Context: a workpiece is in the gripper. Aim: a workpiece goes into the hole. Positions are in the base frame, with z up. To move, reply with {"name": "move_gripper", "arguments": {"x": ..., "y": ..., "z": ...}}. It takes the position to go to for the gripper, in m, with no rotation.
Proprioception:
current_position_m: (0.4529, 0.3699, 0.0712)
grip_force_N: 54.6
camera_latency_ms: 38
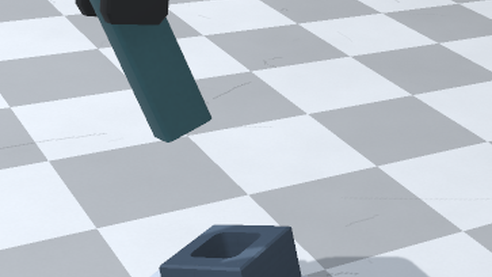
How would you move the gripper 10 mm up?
{"name": "move_gripper", "arguments": {"x": 0.4529, "y": 0.3699, "z": 0.0812}}

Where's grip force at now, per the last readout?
54.6 N
